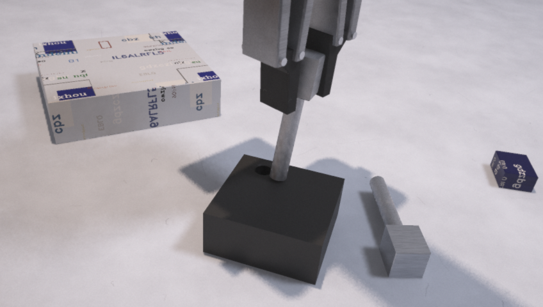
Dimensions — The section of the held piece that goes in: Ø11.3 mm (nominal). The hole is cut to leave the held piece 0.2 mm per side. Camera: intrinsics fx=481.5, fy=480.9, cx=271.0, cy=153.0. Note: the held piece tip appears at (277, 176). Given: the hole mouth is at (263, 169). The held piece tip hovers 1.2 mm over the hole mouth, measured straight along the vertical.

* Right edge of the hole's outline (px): (272, 170)
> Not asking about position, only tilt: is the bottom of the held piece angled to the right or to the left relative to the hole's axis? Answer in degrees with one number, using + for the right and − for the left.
-6.2
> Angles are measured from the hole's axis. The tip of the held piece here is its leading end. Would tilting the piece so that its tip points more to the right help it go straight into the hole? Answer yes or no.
yes
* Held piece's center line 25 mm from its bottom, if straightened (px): (281, 145)
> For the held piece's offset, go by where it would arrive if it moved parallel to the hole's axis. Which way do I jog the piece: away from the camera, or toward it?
away
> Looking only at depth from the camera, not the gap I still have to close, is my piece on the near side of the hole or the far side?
It's on the near side.
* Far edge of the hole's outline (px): (264, 164)
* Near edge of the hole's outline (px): (263, 174)
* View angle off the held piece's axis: 63.1 deg
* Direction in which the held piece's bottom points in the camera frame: [-0.19, 0.89, 0.41]
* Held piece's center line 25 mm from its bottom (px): (285, 143)
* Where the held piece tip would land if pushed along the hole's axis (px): (277, 178)
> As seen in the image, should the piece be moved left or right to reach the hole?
Left
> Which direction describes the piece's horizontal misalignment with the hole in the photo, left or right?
Right
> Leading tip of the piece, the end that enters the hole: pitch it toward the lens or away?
Away
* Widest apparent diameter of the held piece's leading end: 17 px
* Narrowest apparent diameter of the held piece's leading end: 8 px
